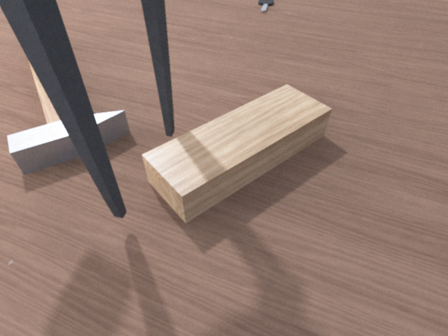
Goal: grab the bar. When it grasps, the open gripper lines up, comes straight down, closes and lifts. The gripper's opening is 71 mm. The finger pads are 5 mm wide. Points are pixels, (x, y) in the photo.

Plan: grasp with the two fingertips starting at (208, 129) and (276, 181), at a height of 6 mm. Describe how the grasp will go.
It's held firmly, and lifts cleanly.
